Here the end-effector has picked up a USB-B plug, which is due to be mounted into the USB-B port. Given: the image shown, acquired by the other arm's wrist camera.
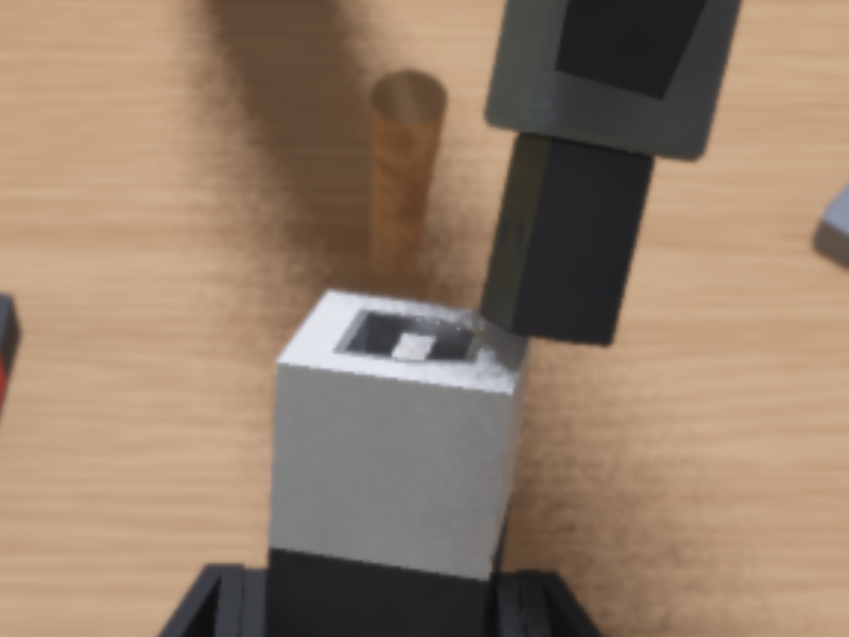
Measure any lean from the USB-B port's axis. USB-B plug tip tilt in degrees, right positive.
-5.0

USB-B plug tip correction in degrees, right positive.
5.0

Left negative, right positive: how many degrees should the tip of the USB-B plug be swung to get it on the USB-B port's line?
5.0°

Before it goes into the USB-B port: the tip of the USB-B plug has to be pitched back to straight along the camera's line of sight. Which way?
Away from the lens

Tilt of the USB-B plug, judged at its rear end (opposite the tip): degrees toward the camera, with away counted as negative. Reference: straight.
-11.9°

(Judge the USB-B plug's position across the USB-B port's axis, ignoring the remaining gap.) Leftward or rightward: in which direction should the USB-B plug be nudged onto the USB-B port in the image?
Leftward
